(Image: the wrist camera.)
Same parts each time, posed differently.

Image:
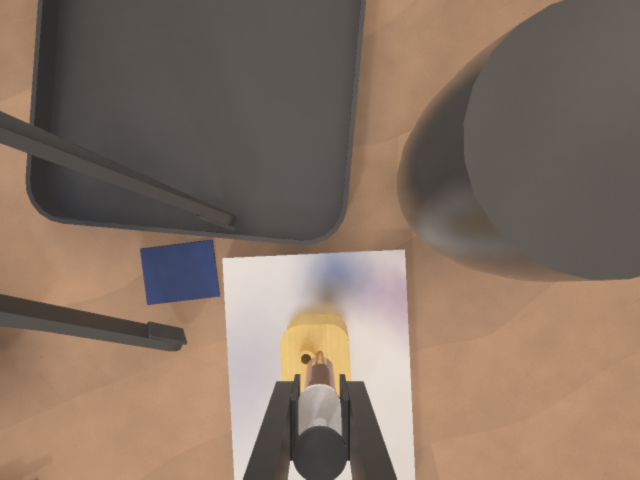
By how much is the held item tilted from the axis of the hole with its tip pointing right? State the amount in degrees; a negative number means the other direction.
-2
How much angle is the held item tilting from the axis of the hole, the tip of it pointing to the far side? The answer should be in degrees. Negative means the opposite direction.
2
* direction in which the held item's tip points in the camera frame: [0.00, 0.00, 1.00]

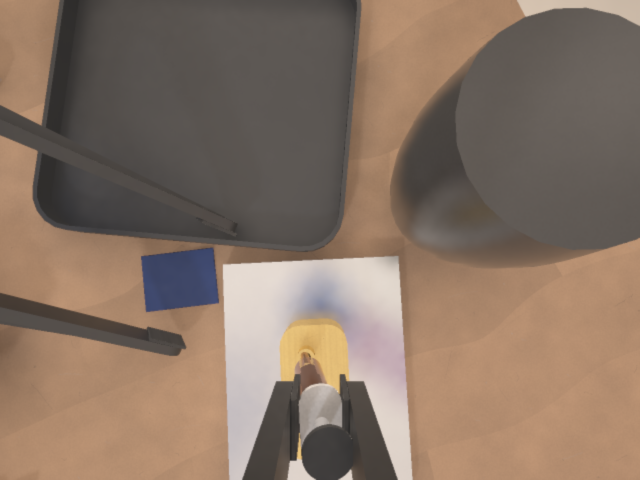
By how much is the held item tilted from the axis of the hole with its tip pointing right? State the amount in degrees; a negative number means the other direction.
-6
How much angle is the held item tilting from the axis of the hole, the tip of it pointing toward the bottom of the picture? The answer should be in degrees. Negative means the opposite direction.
-4
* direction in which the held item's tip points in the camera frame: [-0.11, 0.01, 0.99]

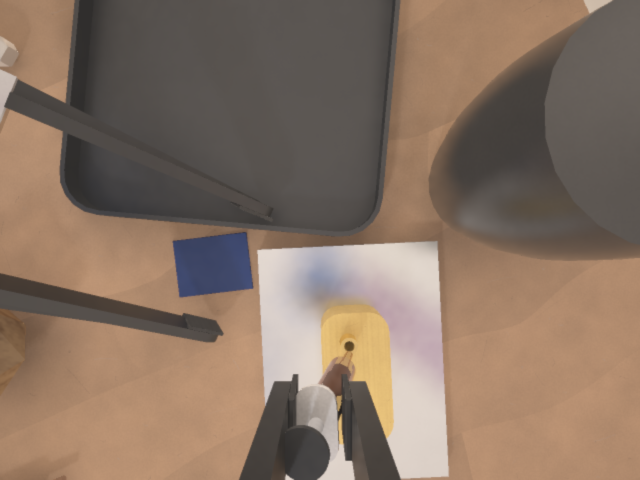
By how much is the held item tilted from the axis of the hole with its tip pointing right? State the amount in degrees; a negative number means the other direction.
11
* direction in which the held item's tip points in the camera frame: [0.20, 0.00, 0.98]

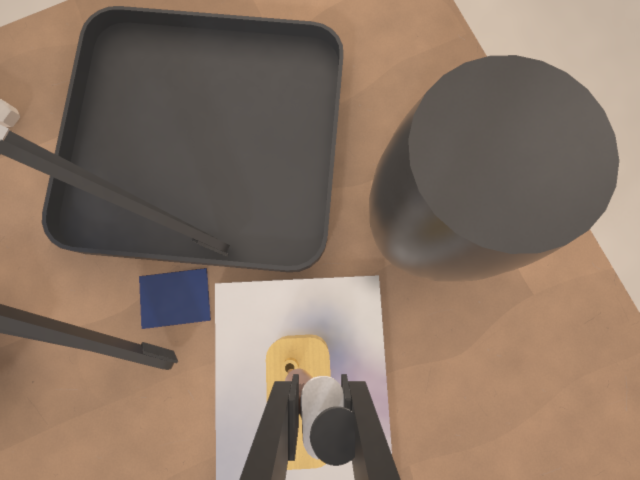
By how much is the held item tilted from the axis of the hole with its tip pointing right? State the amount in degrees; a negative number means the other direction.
-12
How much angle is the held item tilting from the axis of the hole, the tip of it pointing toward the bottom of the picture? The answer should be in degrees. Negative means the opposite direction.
-1
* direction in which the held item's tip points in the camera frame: [-0.20, 0.14, 0.97]

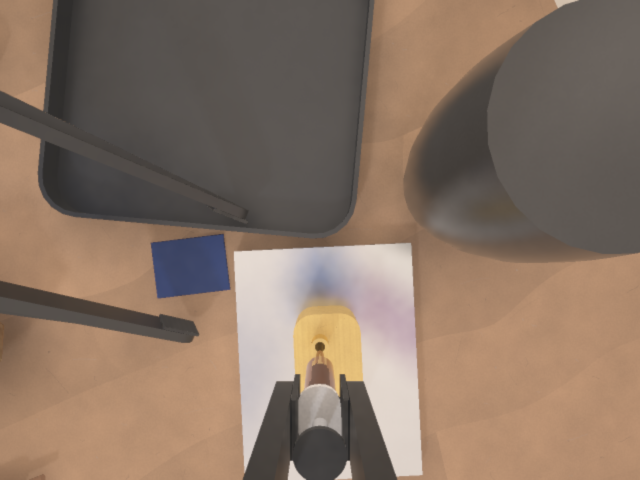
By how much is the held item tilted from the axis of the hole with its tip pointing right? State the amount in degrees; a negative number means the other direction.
0
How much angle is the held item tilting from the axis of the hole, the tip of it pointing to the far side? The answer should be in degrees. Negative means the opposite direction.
0
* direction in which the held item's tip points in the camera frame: [0.00, 0.00, 1.00]

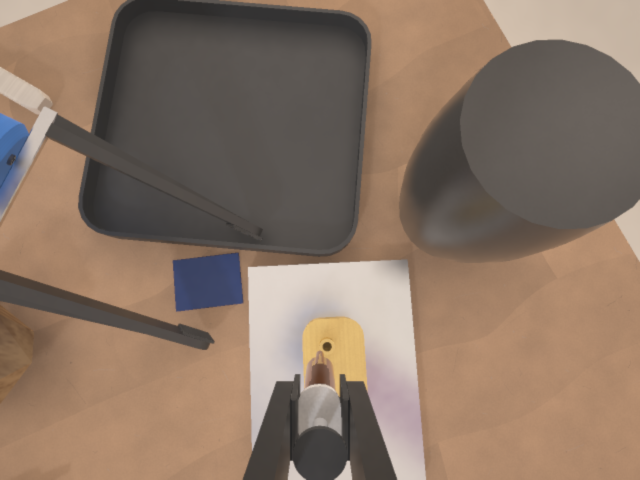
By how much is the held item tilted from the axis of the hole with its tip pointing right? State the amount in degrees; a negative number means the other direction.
0
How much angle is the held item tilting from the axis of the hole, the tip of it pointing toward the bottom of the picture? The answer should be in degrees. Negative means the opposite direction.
-9
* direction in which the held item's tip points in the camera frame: [0.00, 0.00, 1.00]

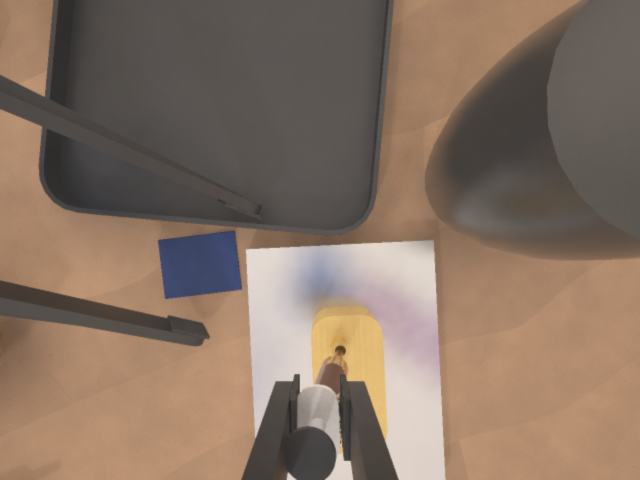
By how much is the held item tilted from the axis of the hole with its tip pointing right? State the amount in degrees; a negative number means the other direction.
8
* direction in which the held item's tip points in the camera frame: [0.14, -0.01, 0.99]

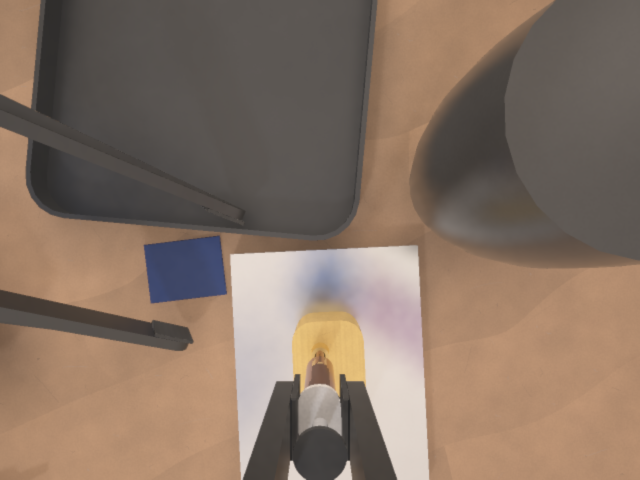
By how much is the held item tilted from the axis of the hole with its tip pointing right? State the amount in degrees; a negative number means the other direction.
-1
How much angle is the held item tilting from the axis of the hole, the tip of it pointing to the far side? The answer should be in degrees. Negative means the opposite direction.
0
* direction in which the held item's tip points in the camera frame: [0.00, 0.00, 1.00]
